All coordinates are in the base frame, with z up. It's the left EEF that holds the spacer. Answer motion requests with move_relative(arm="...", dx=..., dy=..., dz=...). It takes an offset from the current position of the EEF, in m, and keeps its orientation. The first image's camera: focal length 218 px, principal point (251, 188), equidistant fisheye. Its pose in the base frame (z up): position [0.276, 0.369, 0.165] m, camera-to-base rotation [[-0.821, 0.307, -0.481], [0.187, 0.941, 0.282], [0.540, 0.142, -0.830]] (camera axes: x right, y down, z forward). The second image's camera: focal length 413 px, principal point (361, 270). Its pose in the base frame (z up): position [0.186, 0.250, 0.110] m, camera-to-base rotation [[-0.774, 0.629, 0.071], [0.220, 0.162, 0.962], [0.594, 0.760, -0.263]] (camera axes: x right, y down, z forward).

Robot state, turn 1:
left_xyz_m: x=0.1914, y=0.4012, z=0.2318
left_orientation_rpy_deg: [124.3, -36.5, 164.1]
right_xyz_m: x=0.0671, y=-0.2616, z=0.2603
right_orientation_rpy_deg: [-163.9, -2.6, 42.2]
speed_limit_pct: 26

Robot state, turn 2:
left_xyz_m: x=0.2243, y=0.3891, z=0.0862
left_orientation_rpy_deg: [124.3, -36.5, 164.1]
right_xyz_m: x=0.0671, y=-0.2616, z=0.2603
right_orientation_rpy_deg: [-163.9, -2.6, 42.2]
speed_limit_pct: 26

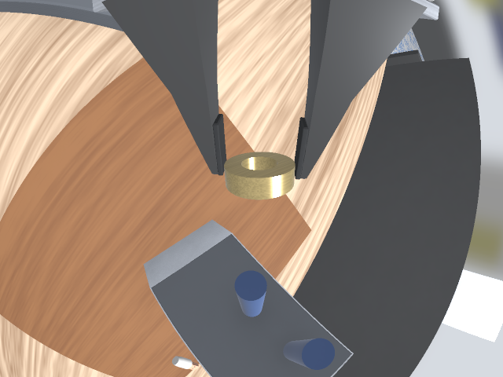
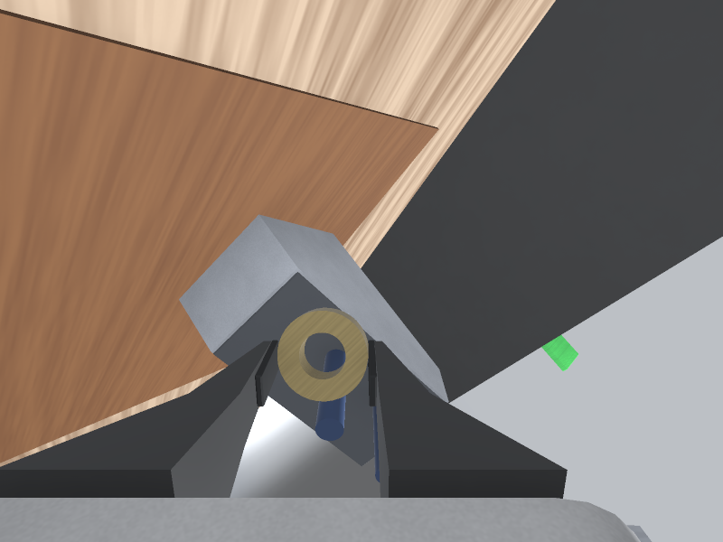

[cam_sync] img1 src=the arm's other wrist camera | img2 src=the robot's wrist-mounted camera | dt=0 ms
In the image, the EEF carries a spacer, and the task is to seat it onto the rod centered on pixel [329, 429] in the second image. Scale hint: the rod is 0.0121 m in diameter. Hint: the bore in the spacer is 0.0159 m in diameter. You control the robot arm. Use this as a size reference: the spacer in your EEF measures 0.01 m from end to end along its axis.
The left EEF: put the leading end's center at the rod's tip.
move_relative(arm="left", dx=0.0262, dy=0.0293, dz=0.0222)

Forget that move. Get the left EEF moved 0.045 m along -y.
move_relative(arm="left", dx=0.0000, dy=-0.0450, dz=0.0000)
